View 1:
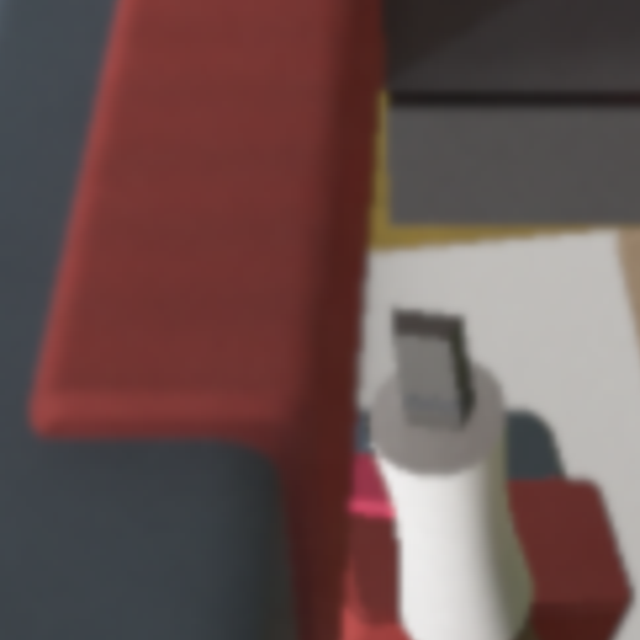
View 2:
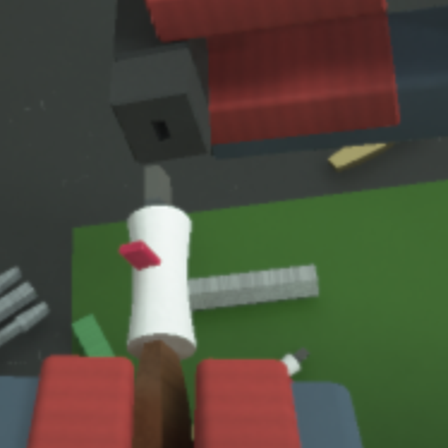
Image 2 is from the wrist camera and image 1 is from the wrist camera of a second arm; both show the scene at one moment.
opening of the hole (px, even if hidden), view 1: (523, 141)
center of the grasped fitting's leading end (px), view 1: (423, 324)
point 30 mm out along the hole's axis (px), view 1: (523, 526)
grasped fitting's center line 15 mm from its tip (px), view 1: (453, 512)
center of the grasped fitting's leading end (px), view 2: (158, 173)
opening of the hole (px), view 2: (161, 130)
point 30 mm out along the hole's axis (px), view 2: (157, 333)
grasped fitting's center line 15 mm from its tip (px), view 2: (160, 286)
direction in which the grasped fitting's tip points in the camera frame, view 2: [-0.01, -0.77, 0.63]
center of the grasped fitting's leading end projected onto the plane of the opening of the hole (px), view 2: (160, 102)
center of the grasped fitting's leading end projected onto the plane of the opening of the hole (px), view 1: (418, 162)
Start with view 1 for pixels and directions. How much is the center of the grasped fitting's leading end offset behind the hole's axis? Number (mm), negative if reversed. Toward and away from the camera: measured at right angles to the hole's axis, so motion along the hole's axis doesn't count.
-1.0
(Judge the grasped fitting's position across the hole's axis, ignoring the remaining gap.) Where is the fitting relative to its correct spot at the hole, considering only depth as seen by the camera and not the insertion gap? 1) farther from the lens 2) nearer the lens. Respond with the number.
2
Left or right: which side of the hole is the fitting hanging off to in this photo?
left
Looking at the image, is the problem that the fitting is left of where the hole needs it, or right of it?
It's left of it.
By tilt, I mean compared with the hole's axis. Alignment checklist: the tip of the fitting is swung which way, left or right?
left
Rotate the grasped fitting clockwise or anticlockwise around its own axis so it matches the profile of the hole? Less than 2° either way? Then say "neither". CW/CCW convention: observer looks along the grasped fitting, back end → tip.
clockwise
